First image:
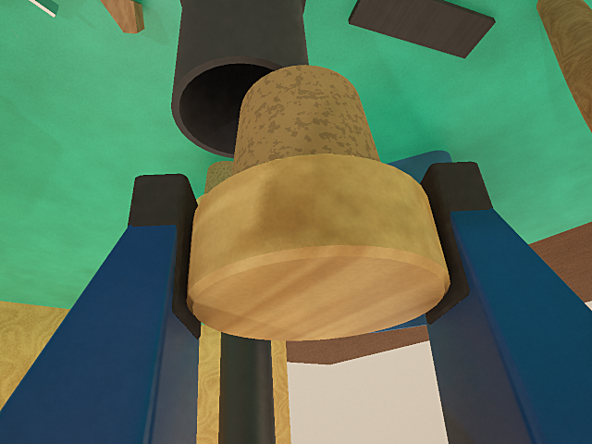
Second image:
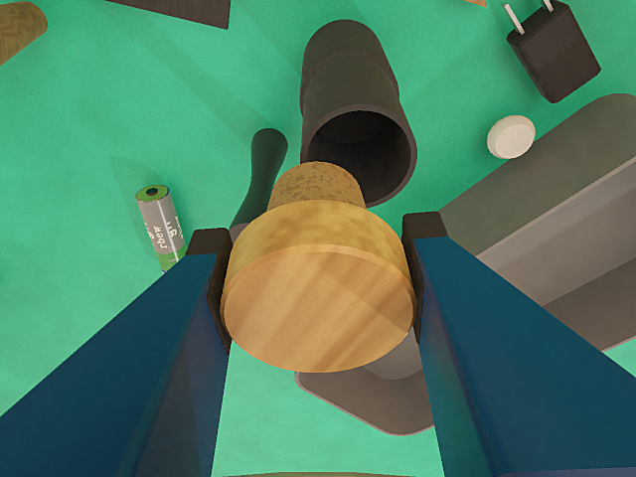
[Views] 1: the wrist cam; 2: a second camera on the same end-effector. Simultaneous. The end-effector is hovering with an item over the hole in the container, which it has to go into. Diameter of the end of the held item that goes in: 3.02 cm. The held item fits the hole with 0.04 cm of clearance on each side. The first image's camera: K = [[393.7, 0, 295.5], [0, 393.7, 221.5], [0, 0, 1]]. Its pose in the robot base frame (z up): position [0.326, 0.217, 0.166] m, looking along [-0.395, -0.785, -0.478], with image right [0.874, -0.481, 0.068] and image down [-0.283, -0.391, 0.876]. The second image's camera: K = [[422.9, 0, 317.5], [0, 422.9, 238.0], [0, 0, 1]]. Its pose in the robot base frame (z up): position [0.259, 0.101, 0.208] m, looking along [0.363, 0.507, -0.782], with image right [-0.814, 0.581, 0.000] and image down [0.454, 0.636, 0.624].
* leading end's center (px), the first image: (300,116)
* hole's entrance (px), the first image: (244,115)
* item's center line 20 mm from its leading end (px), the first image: (307,190)
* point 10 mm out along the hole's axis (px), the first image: (244,147)
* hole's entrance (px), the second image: (358,161)
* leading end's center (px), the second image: (316,201)
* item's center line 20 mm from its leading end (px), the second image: (317,246)
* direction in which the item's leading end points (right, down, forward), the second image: [-0.01, -0.65, 0.76]
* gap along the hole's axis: 8.1 mm
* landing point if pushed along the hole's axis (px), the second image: (316,186)
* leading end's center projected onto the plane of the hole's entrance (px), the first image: (298,90)

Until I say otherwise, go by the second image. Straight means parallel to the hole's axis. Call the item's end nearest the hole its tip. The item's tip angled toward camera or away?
toward

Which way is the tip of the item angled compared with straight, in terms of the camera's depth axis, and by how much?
Toward the camera, 2°

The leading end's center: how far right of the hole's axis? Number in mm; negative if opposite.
-13.1

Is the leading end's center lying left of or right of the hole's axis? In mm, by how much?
13.1 mm left

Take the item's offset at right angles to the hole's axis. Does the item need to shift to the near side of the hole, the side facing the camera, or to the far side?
near

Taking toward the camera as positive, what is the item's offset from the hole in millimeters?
-7.7 mm
